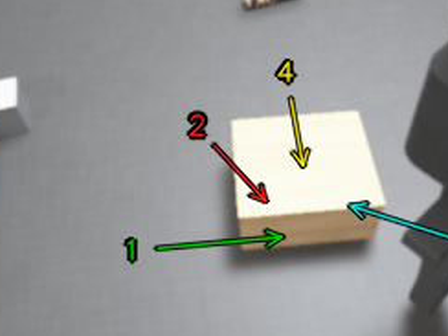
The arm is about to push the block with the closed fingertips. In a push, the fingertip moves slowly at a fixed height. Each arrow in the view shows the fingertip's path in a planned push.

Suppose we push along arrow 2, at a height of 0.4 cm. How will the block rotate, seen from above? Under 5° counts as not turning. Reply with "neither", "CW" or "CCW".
CCW
